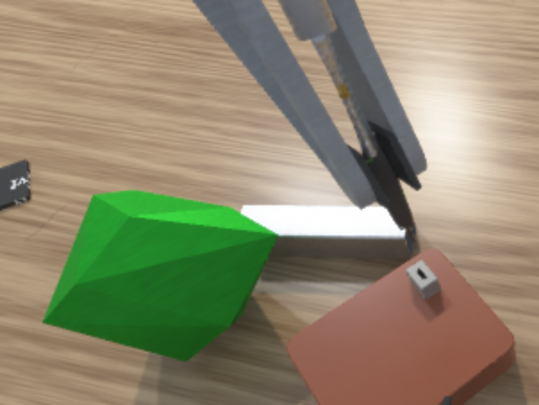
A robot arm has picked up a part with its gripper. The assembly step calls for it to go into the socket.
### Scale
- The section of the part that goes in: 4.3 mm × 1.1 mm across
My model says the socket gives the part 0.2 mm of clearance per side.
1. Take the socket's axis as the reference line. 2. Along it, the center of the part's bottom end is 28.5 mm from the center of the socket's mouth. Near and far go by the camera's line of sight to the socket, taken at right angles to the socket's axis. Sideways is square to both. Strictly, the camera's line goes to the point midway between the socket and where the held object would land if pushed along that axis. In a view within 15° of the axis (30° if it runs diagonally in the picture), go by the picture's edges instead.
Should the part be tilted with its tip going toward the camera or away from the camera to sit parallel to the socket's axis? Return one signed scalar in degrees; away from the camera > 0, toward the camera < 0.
+4
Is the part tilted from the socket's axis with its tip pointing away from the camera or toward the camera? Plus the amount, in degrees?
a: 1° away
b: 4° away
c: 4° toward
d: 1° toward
c
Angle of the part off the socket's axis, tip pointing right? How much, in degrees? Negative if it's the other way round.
+3
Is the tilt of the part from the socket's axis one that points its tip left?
No
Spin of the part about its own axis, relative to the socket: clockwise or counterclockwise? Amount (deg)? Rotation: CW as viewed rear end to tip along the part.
Unclear from this view: somewhere between 40° clockwise and 3° clockwise. A closer look or another angle would help.
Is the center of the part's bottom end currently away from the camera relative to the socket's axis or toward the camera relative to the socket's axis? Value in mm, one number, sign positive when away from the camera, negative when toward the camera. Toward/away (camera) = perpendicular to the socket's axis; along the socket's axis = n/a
-5.4
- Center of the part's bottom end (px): (412, 237)
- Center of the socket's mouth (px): (421, 274)
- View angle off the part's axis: 40°
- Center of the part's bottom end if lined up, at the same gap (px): (402, 223)
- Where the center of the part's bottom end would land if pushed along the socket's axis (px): (430, 286)
